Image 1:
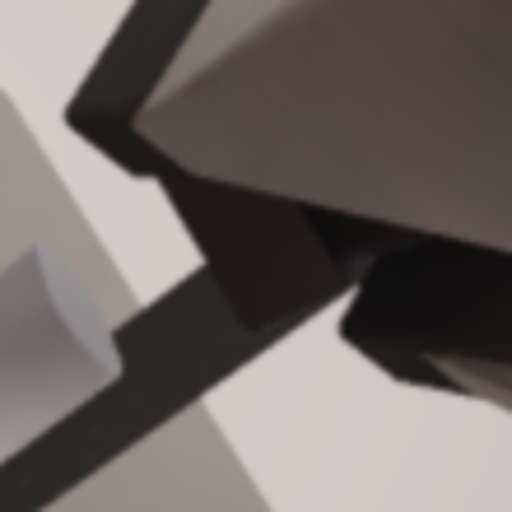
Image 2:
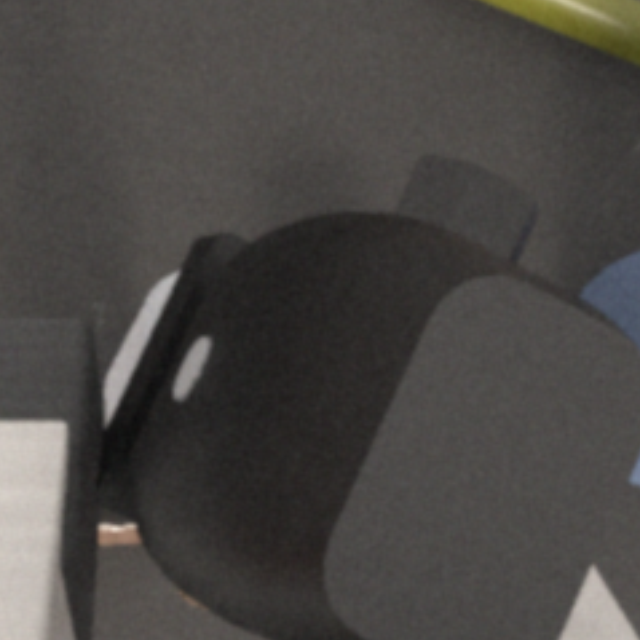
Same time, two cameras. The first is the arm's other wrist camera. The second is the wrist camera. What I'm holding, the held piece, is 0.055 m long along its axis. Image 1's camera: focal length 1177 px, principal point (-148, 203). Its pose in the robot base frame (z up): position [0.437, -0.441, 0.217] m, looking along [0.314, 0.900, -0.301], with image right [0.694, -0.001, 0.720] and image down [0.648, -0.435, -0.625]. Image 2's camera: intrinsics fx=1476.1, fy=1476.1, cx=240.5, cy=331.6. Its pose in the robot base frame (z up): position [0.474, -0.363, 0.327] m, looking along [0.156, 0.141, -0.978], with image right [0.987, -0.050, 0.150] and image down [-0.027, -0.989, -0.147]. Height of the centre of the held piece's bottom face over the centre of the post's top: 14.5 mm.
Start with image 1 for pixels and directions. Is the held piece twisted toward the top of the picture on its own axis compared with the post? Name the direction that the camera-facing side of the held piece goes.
Yes
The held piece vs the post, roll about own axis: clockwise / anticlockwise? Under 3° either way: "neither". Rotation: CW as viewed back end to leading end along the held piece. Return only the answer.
Clockwise
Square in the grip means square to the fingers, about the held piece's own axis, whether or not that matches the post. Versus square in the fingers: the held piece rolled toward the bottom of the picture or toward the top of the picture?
Up
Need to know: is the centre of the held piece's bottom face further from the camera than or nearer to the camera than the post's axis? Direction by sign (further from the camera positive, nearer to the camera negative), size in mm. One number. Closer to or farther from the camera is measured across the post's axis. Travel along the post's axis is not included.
-4
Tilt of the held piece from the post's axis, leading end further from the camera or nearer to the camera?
Further
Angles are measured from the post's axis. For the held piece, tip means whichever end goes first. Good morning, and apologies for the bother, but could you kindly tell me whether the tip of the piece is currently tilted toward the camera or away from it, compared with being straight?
Away
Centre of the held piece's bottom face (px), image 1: (216, 226)
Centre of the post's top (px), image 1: (77, 304)
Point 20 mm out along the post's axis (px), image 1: (256, 167)
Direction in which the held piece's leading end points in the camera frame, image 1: [-0.77, 0.47, 0.43]
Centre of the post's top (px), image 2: (198, 366)
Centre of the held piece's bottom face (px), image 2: (218, 397)
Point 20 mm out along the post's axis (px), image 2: (229, 334)
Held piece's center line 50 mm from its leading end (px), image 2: (456, 470)
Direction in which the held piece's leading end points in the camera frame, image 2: [-0.25, -0.03, 0.97]
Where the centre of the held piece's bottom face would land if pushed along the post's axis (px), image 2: (196, 413)
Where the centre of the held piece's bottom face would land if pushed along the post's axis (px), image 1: (83, 327)
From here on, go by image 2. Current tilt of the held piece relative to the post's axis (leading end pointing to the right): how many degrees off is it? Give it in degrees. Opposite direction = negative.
-6
